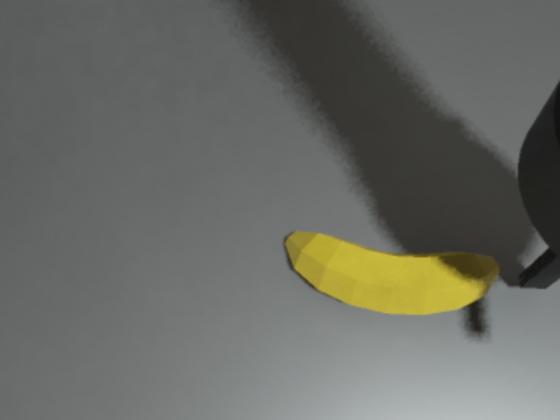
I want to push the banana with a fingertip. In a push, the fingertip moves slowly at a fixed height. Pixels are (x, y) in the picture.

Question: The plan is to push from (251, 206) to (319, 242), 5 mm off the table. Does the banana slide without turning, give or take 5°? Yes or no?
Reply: Yes
